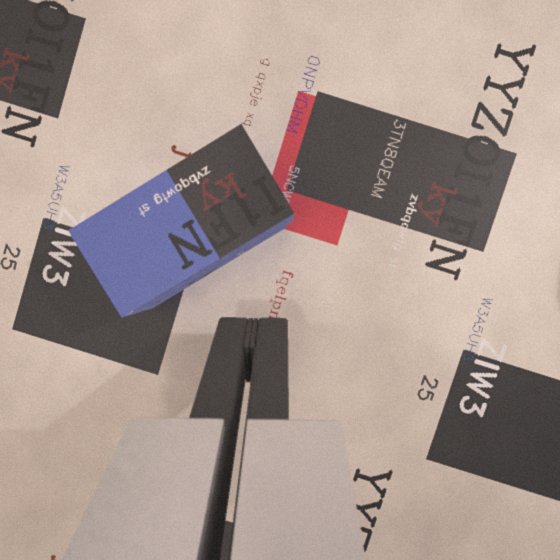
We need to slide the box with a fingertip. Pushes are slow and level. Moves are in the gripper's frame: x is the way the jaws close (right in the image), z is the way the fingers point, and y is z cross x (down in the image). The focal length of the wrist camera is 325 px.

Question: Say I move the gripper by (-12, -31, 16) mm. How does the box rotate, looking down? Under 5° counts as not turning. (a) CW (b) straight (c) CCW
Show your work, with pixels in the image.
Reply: The push goes from (254, 335) to (218, 231).
In the image, it goes mostly up.
The center of mass is at (191, 226). Projected to the push's height, it's at (187, 224).
The push's line passes right of the center of mass.
Pushing up, right of the center of mass, turns it counterclockwise.
Answer: c
